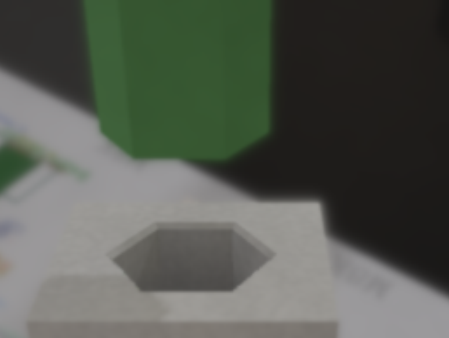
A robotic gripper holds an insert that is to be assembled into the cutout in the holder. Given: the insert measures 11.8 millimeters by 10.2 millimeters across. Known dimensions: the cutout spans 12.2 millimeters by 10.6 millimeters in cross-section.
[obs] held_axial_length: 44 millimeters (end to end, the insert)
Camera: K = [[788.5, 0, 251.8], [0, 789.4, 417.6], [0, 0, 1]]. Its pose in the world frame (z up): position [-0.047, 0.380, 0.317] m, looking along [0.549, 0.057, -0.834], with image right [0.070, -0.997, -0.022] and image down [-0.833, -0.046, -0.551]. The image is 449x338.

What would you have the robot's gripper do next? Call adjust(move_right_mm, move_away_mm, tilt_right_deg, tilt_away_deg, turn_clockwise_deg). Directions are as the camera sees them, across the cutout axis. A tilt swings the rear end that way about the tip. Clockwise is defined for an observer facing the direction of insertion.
adjust(0.0, 0.0, 0, 0, 0)
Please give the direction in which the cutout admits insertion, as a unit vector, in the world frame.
[-0.30, 0.00, -0.95]
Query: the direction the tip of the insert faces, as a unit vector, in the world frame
[-0.30, 0.00, -0.95]
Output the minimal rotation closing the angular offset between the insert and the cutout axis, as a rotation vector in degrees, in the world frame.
[0, 0, 0]
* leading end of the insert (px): (184, 132)
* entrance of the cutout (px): (190, 254)
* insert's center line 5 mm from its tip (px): (180, 55)
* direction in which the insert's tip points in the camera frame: [0.00, 0.78, 0.63]
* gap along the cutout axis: 9 mm
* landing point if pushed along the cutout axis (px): (190, 254)
